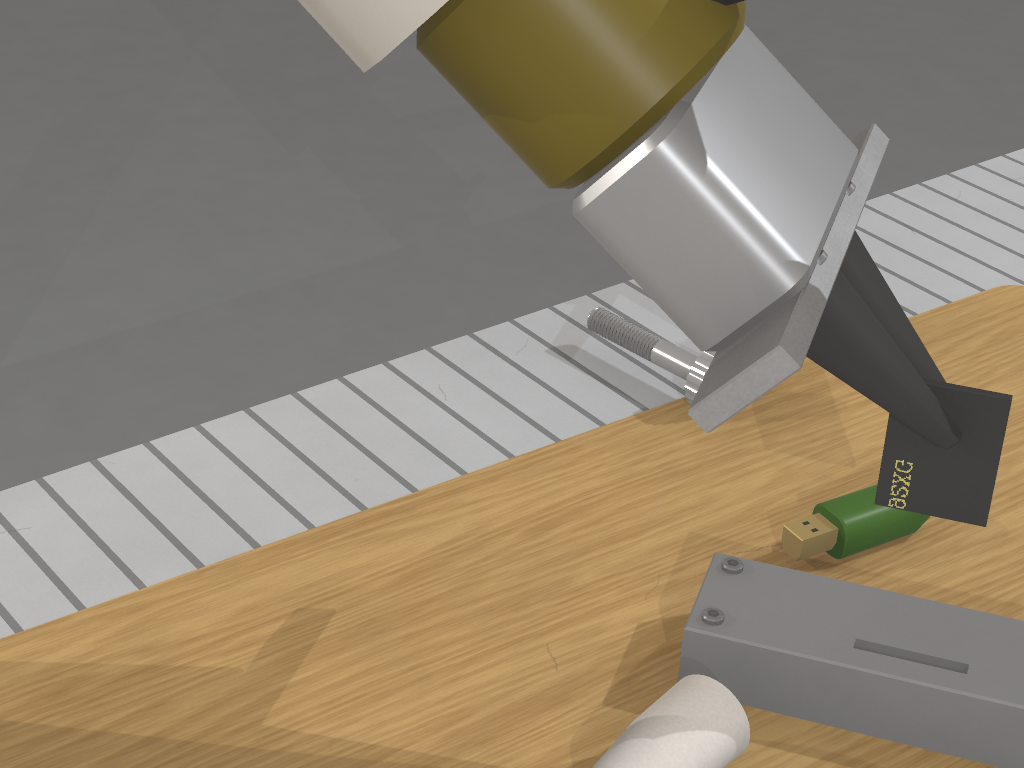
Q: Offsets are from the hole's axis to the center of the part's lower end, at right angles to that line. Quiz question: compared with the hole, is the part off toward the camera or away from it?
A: Away from it

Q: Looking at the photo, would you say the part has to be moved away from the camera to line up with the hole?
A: No

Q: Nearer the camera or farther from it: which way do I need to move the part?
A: Nearer the camera.

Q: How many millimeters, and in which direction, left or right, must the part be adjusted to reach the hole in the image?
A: 2 mm, right

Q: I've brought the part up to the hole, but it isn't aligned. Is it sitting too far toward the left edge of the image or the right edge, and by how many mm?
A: The left edge, 2 mm
